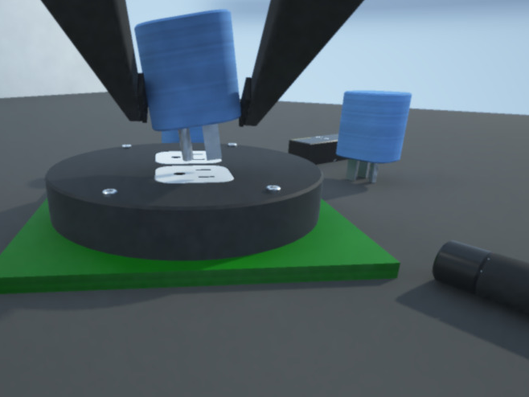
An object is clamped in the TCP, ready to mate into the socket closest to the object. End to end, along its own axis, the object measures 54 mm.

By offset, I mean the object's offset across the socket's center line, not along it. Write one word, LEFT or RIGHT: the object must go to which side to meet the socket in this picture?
LEFT
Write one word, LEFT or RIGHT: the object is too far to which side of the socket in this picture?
RIGHT
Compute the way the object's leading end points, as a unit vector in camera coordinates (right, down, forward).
[0.15, 0.92, 0.37]
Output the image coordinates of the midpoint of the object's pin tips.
(201, 158)
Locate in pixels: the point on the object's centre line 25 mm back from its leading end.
(193, 97)
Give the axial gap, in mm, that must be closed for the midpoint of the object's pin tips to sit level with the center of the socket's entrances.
6.3 mm
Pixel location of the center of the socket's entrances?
(193, 173)
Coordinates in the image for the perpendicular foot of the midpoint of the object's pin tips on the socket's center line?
(193, 159)
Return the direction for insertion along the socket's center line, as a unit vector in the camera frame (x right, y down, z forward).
[0.00, 0.92, 0.38]
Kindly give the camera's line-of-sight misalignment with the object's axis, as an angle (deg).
78.4
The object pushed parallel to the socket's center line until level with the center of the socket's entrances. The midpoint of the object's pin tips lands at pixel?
(201, 172)
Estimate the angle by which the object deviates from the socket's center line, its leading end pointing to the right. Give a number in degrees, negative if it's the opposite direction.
+8.5
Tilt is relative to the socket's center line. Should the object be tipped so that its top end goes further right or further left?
right
